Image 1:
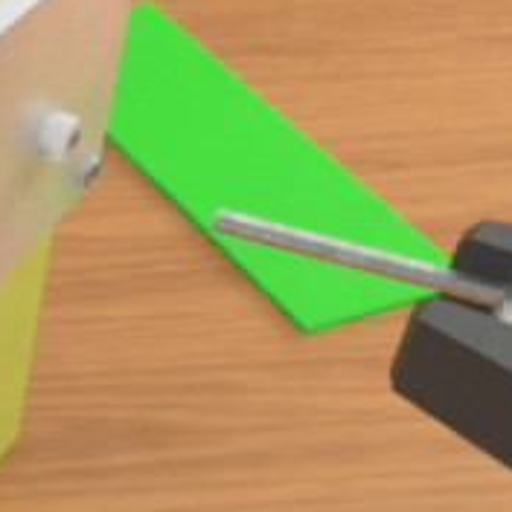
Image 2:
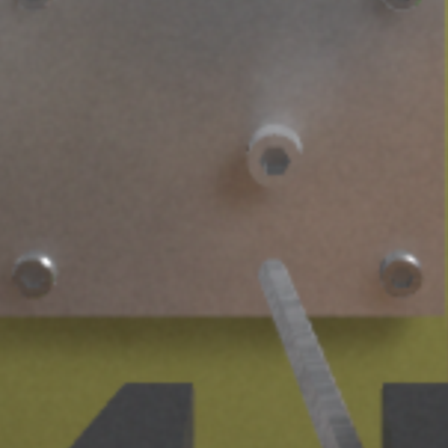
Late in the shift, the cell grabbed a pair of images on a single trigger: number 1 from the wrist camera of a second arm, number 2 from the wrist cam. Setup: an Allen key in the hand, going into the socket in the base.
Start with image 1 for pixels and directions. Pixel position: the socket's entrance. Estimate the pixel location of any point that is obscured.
(73, 142)
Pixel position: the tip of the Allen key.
(213, 219)
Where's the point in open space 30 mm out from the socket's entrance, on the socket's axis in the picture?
(277, 217)
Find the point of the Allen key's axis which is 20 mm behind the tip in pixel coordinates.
(364, 259)
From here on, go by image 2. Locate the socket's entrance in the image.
(274, 161)
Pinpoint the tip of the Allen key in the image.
(272, 272)
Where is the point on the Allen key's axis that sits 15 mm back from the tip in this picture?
(302, 346)
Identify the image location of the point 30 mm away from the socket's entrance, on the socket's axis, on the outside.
(271, 269)
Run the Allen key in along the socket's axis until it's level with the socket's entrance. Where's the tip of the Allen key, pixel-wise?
(274, 193)
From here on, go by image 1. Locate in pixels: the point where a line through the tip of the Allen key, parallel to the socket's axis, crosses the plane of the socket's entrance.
(69, 164)
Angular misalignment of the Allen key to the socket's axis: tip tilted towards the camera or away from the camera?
towards
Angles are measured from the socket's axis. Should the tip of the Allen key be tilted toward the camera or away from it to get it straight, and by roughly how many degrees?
Away from the camera, 10°
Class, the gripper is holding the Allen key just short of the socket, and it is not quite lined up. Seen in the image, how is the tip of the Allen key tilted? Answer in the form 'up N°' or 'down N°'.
down 6°
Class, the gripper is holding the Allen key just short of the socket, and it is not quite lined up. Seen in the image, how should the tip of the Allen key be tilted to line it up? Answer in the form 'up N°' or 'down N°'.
up 6°
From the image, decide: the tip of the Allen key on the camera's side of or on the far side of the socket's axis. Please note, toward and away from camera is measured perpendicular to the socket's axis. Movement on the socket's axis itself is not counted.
far side
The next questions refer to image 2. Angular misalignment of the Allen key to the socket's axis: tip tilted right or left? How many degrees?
11° left
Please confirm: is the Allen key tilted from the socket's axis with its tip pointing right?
no
